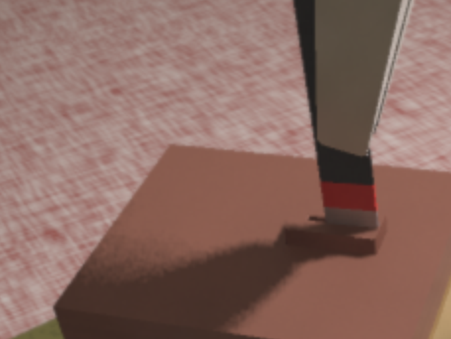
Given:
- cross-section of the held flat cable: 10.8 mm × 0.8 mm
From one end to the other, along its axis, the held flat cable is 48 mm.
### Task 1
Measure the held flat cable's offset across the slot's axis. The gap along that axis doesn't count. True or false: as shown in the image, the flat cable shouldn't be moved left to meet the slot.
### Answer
False

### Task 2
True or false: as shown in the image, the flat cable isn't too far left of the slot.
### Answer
True

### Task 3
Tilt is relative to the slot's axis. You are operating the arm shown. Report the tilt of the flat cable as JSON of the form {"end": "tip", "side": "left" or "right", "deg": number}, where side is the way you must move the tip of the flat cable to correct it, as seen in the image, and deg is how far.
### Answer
{"end": "tip", "side": "left", "deg": 2}

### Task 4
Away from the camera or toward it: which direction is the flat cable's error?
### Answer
Toward the camera.

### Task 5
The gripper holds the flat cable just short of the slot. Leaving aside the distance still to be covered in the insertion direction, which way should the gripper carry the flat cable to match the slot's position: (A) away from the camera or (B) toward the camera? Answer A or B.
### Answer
A

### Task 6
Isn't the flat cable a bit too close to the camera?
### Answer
Yes
